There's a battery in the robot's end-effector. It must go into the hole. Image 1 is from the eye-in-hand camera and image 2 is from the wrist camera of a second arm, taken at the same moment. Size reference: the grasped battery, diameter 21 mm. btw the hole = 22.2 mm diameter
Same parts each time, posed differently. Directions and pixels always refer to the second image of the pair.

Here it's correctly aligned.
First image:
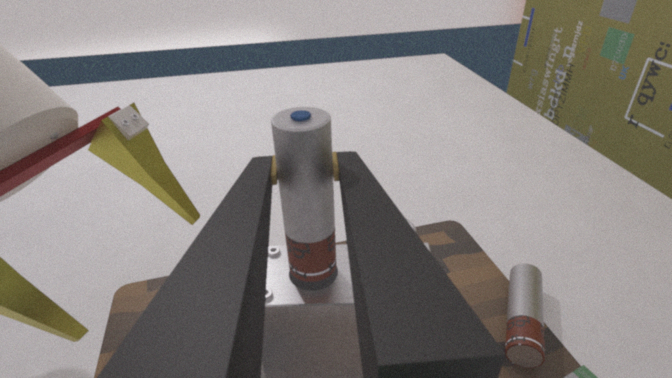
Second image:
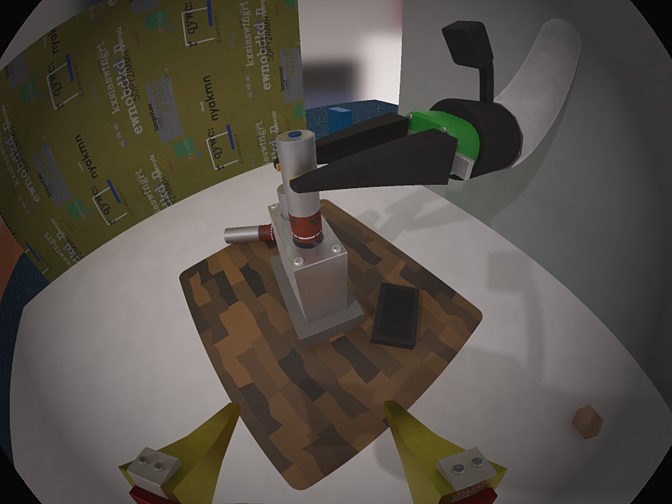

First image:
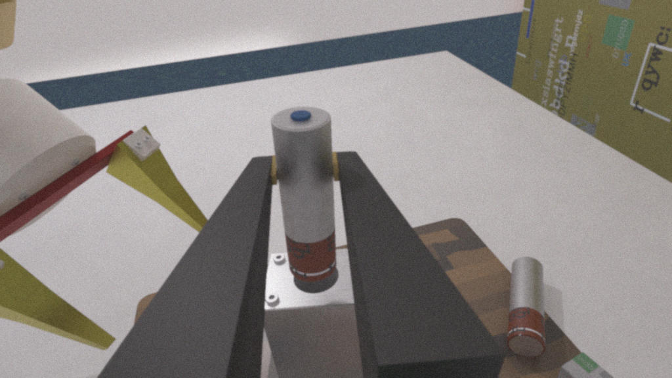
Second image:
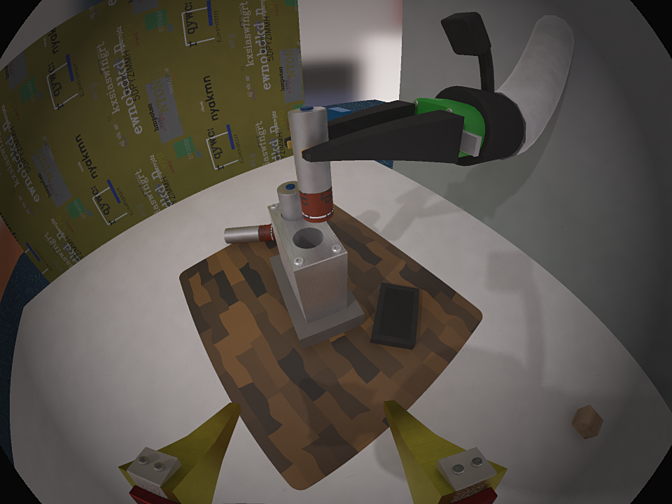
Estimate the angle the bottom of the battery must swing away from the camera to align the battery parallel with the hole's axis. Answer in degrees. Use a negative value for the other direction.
3.7

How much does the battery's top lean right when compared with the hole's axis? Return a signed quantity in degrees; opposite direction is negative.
-1.1
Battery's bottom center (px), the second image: (318, 214)
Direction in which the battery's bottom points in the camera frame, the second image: [0.05, 0.74, 0.67]

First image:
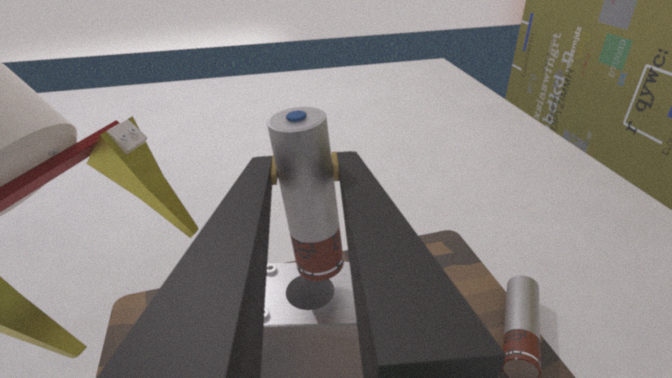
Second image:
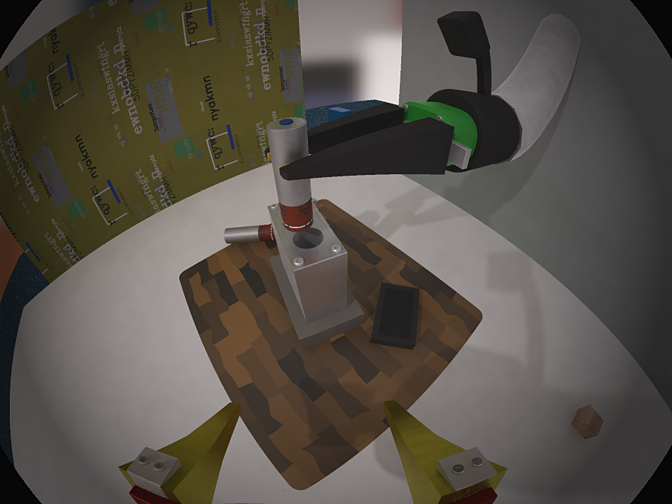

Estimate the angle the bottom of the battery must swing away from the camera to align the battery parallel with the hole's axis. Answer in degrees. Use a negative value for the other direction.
-3.9

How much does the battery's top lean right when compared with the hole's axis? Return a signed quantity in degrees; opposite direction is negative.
1.2
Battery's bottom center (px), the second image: (298, 221)
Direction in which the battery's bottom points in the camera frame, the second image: [-0.01, 0.65, 0.76]

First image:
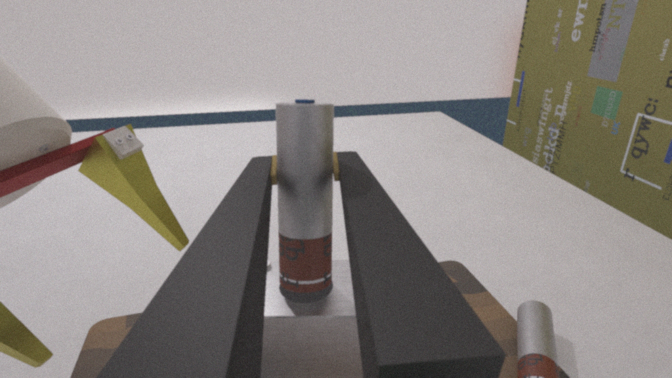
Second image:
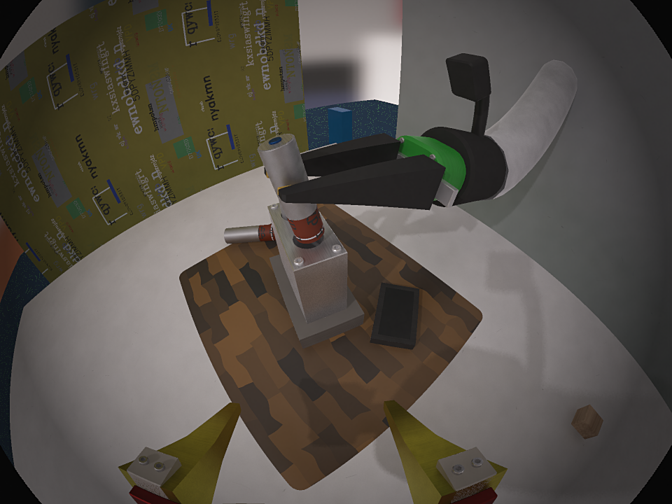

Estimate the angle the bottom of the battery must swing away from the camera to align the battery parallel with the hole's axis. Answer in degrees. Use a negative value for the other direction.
-1.4

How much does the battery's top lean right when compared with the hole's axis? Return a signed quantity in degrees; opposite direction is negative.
-10.3
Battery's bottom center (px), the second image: (310, 232)
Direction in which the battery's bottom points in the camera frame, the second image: [0.20, 0.64, 0.74]

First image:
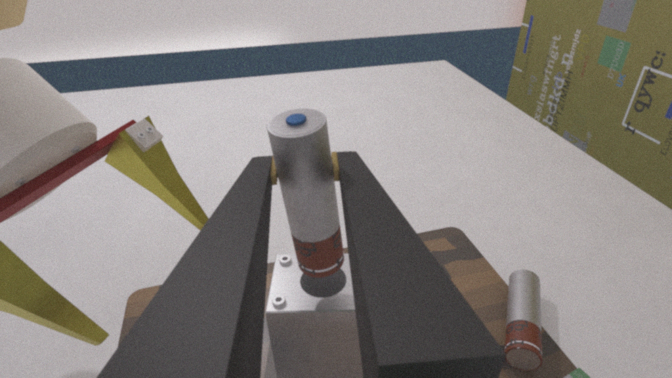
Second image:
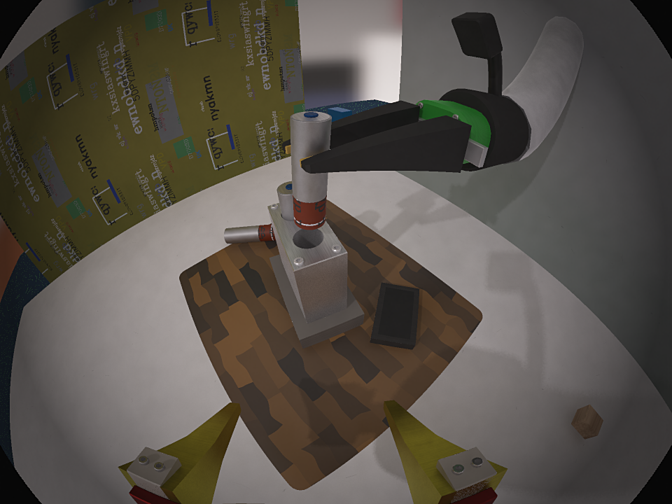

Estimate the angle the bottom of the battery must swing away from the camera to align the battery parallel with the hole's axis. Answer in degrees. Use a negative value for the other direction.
-2.9

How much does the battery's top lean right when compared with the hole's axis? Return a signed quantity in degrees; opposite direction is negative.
5.2
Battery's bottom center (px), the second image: (309, 219)
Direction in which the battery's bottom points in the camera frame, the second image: [-0.07, 0.67, 0.74]
